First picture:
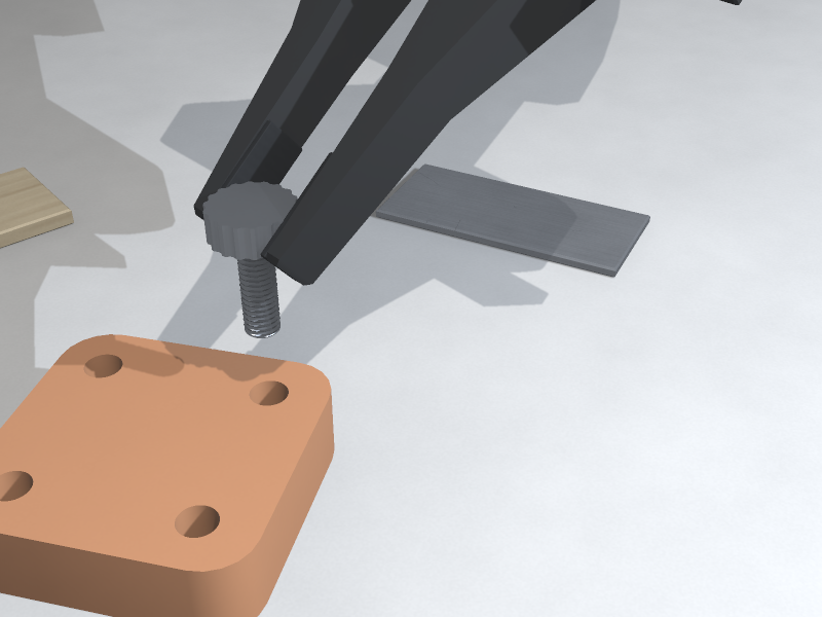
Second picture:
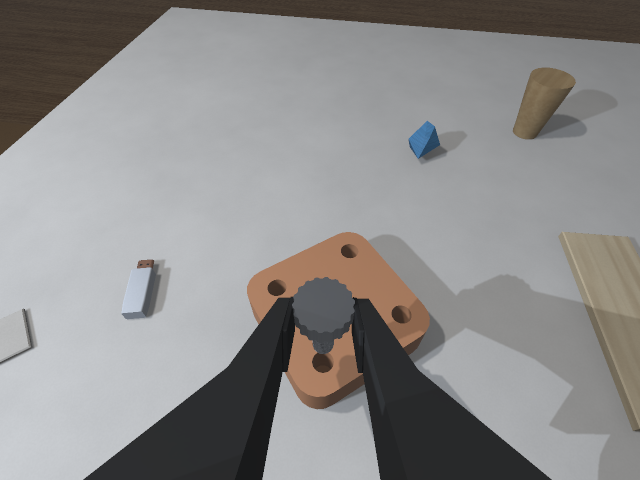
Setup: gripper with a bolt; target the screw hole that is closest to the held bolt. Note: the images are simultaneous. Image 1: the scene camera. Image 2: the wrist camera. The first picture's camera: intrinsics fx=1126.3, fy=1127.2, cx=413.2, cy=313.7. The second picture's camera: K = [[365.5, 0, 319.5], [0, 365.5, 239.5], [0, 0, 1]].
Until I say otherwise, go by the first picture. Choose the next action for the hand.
It's lined up and straight, so push it straight in.
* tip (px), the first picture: [262, 328]
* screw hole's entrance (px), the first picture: [268, 393]
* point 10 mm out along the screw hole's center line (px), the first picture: [265, 358]
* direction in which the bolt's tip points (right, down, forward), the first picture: [0.00, 0.81, 0.58]
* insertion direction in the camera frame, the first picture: [0.00, 0.82, 0.58]
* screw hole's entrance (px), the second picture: [322, 361]
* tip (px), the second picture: [323, 344]
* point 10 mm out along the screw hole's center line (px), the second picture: [323, 352]
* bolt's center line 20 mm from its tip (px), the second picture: [323, 319]
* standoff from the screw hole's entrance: 18.1 mm
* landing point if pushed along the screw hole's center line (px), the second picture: [322, 361]
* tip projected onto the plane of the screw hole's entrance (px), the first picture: [268, 393]
